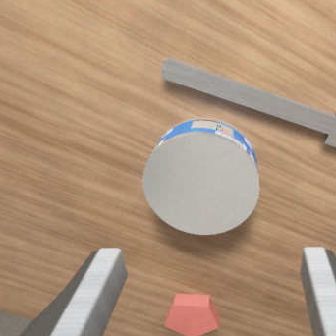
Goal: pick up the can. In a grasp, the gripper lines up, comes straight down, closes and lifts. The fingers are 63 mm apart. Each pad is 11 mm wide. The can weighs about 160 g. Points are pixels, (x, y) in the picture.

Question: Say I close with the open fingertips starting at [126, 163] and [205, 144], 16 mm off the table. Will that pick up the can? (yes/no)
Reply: no
